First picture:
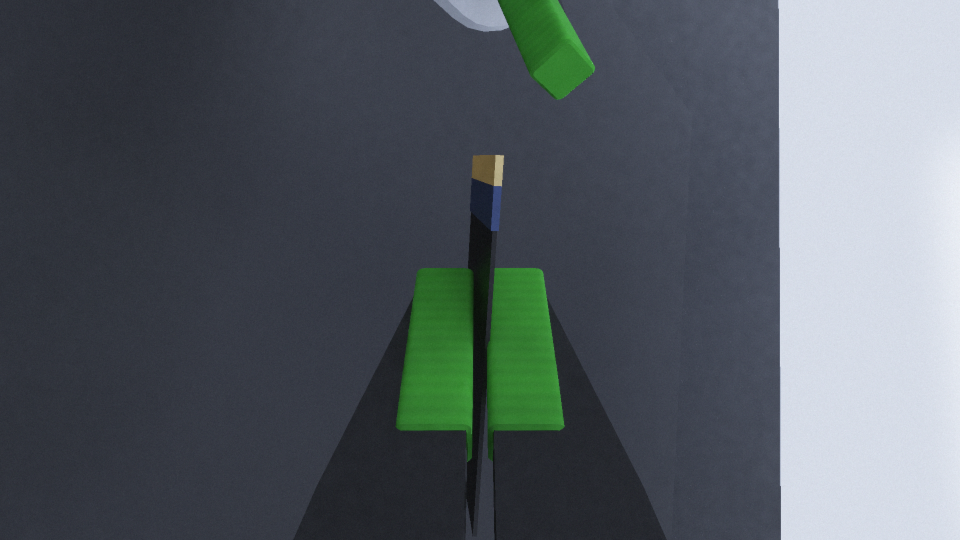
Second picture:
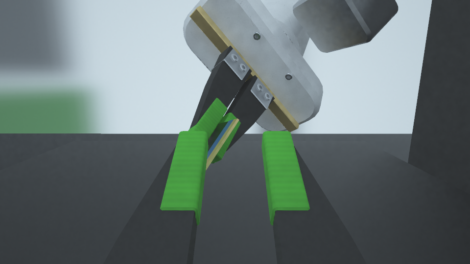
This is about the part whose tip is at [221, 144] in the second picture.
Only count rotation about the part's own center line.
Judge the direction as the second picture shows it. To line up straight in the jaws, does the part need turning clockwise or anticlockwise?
clockwise
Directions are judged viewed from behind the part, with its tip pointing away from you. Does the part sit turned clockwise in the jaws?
yes
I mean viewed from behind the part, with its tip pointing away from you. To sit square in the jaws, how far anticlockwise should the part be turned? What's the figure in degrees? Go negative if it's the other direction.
7
